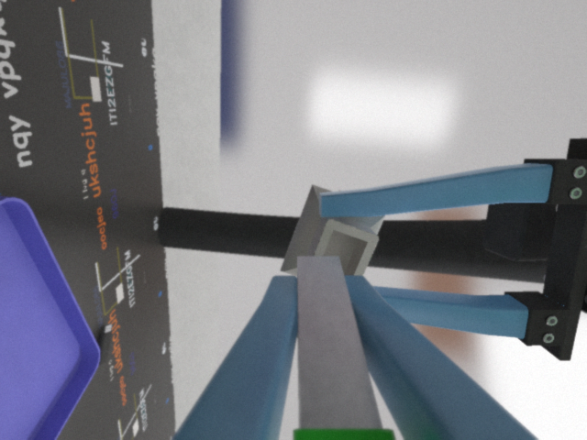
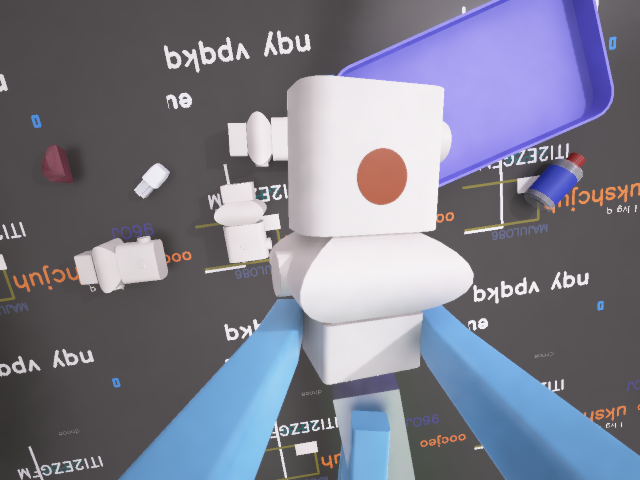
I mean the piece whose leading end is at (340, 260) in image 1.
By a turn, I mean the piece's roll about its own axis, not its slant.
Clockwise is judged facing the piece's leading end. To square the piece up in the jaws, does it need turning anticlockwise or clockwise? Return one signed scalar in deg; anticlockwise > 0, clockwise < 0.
20
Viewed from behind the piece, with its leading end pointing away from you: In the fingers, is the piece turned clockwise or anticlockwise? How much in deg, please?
Anticlockwise, 20 degrees
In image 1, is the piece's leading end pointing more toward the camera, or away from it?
Toward
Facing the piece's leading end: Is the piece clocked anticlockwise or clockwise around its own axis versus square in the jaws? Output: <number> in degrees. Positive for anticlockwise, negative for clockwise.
-20
